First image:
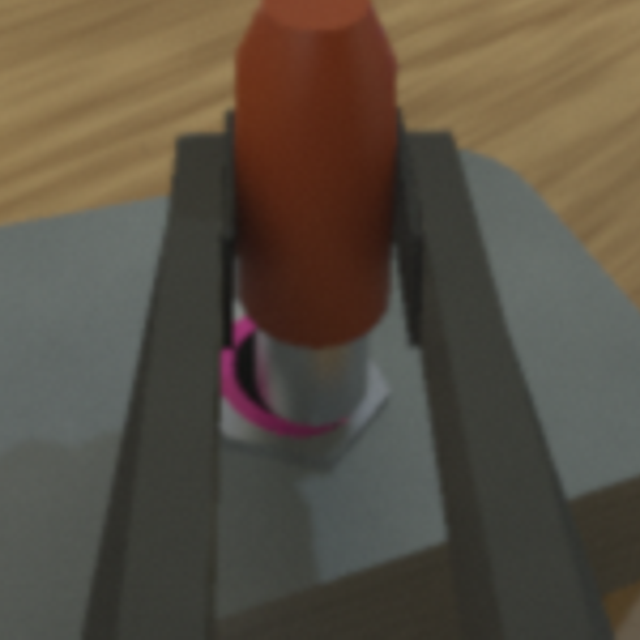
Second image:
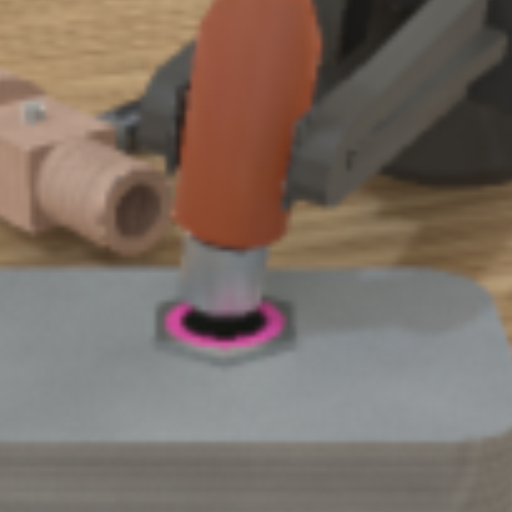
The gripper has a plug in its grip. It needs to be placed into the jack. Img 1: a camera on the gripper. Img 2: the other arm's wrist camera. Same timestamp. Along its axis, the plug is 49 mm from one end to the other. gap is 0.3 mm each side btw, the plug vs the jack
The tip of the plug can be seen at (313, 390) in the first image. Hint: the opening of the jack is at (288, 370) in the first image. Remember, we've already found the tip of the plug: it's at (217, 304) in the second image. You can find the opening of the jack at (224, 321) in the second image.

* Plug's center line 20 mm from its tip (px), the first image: (314, 239)
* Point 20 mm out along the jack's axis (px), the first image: (315, 223)
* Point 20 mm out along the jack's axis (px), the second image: (224, 193)
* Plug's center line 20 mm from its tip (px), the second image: (236, 182)
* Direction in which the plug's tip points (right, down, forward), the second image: [-0.12, 0.83, 0.55]
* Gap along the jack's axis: 1 mm
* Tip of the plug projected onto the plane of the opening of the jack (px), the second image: (217, 309)
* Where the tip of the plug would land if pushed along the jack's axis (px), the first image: (311, 396)
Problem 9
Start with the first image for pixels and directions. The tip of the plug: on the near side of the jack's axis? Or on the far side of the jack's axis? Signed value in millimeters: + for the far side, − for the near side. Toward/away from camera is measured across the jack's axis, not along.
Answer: -3
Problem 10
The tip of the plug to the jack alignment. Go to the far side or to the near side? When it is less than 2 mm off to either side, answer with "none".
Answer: Far side
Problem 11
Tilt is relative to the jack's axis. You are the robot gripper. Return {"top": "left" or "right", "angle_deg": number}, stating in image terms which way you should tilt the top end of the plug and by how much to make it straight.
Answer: {"top": "right", "angle_deg": 9}
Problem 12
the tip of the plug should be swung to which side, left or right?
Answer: left
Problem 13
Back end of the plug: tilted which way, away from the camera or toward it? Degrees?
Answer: Toward the camera, 2°
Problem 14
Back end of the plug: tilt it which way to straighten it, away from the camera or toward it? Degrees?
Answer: Away from the camera, 2°
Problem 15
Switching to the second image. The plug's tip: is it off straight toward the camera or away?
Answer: Away, by 3°.
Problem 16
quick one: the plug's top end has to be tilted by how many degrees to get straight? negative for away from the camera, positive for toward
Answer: -3°
